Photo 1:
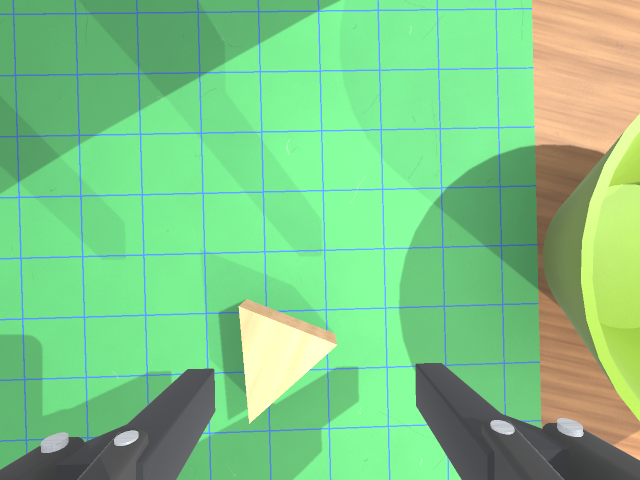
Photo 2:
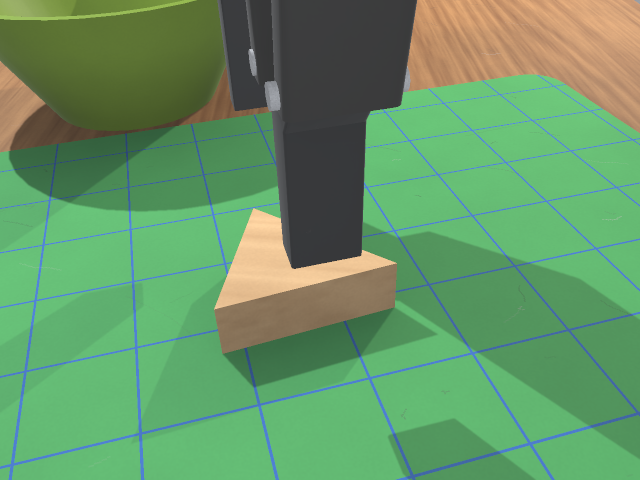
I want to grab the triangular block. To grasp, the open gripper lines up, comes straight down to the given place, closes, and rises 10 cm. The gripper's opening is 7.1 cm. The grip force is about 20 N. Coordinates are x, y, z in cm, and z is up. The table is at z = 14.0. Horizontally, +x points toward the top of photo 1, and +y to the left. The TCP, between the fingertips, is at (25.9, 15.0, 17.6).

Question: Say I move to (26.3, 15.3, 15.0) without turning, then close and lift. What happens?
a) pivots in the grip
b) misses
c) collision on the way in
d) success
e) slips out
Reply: d

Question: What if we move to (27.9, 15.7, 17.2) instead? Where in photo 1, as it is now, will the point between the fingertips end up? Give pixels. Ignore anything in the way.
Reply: (296, 326)
